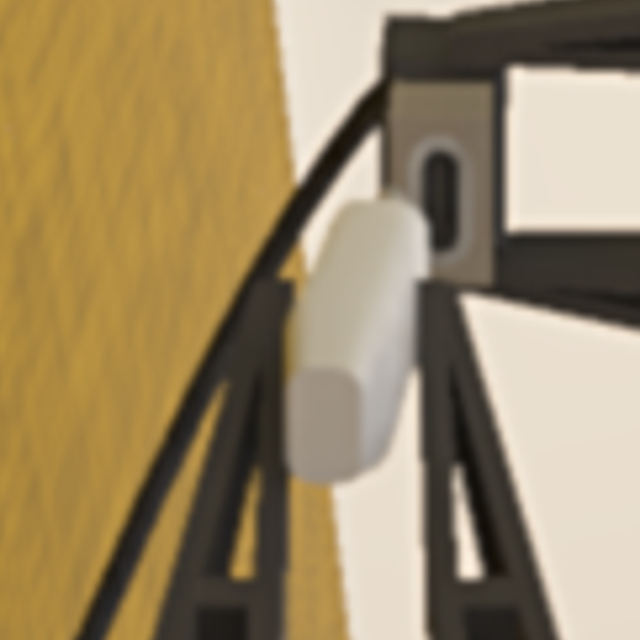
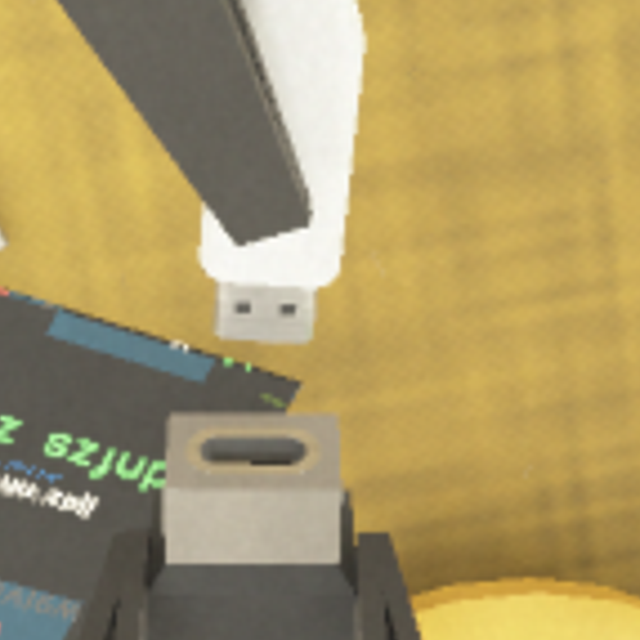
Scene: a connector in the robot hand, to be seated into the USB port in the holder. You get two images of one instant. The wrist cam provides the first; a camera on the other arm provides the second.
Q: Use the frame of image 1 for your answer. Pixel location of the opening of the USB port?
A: (440, 201)
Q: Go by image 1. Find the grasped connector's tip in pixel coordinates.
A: (390, 238)
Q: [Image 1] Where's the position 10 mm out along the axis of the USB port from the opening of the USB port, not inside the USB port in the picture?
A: (437, 252)
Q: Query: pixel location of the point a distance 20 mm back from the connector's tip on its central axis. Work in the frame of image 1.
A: (355, 339)
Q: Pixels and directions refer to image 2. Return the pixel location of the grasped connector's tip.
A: (262, 334)
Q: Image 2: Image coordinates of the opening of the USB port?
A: (253, 450)
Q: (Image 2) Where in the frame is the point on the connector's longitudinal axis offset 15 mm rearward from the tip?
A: (277, 174)
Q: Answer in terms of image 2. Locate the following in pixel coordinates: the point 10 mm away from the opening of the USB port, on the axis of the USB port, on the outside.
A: (254, 354)
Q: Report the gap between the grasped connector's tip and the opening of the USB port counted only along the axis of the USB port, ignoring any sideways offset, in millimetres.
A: 9.0
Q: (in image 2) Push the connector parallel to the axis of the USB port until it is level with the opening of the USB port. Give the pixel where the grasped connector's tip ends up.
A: (260, 418)
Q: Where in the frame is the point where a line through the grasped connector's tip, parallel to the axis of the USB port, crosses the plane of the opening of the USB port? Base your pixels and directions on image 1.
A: (395, 193)
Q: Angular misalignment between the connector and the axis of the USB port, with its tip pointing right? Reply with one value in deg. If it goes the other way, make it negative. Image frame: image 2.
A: -4
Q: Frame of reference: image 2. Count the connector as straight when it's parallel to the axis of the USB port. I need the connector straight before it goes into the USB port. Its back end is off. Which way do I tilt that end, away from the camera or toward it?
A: Toward the camera.
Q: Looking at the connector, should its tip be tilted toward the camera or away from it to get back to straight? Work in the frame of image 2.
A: away
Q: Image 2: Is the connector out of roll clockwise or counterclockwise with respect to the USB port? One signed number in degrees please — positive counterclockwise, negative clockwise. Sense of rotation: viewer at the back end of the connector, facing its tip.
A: 0
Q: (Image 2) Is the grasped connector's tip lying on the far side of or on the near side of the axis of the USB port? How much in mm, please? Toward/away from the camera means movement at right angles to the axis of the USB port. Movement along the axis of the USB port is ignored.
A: 3.7 mm to the far side
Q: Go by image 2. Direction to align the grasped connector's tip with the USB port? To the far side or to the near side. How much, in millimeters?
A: 3.7 mm to the near side
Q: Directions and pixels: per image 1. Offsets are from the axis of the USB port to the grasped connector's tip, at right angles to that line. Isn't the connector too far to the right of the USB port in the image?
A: No
